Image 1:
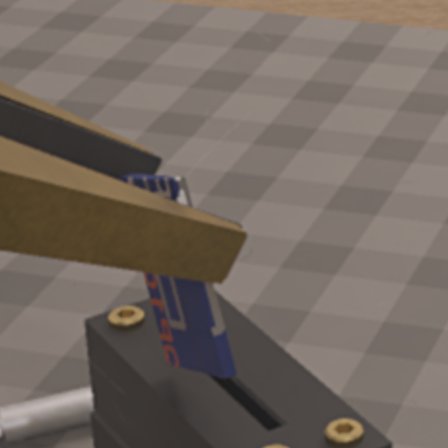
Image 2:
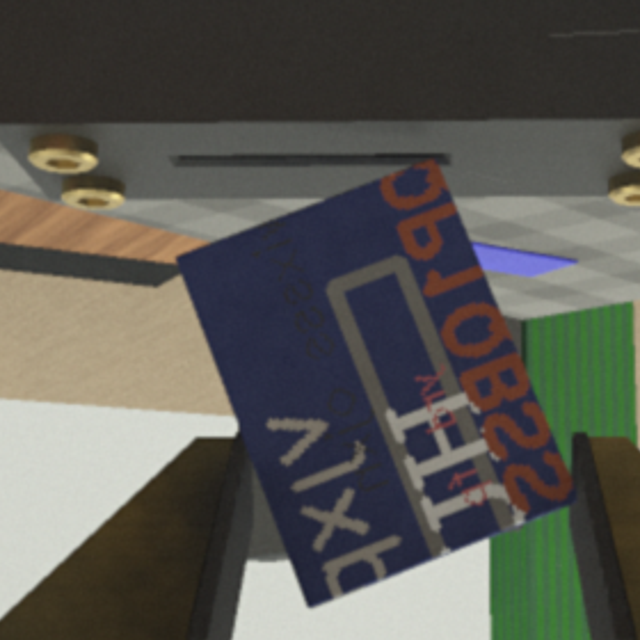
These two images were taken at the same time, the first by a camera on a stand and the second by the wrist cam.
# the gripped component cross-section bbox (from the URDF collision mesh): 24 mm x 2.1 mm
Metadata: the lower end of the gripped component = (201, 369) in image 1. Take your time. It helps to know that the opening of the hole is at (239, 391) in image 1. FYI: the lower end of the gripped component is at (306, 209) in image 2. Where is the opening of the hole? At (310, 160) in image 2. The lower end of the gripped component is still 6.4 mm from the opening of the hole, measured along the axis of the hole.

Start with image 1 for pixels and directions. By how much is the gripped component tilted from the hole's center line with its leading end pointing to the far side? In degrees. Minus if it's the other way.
-19

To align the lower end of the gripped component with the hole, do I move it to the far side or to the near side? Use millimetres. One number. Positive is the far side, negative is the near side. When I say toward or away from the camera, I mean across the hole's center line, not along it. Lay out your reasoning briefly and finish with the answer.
Image 1: leading end at (201, 369), hole at (239, 391)
Image 2: leading end at (306, 209), hole at (310, 160)
Let g be the gap along the axis, d the offset away from image 1's camera, and s the offset to the right in image 1
s ≈ -5.7 mm
In image 1 it looks 4.0 mm out along the axis: 0.84 g + 0.54 d + 0.01 s = 4.0
In image 2 it looks -0.3 mm across the axis (right is positive): 0.94 d - 0.35 s = -0.3
Solving: g = 6.4 mm, d = -2.4 mm
Answer: +2.4

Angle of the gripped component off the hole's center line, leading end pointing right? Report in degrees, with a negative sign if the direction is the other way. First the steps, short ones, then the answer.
Leading end at (201, 369)
30 mm back along its center line: (153, 188)
If it were straight, that would be at (188, 201)
The difference has a component of 35.8 px left
At about 6.57 px/mm, that's 35.8 / 6.57 = 5.4 mm
Its tail end leans asin(5.4 / 30) = 10° that way, so its leading end points right
Answer: +10

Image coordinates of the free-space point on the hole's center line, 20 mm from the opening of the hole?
(232, 284)

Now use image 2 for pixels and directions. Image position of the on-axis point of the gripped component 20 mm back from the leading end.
(391, 421)

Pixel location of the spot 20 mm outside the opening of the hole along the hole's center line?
(307, 377)

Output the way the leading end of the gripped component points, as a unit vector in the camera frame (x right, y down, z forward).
[-0.37, -0.90, 0.22]

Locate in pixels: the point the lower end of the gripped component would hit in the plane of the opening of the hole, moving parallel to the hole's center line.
(307, 138)

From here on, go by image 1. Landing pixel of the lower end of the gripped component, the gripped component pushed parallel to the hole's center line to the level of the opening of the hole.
(203, 403)

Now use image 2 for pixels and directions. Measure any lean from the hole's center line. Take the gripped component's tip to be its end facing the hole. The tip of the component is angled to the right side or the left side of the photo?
It is angled to the left side.

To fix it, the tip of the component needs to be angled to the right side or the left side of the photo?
It needs to be angled to the right side.

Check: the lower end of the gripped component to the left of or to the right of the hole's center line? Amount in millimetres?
0.3 mm left

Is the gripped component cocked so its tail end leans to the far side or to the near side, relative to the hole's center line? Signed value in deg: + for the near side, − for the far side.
+3

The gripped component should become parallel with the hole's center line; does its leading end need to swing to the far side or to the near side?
Near side

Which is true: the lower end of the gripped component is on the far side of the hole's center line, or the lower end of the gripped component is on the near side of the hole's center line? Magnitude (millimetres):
6.2 mm to the near side
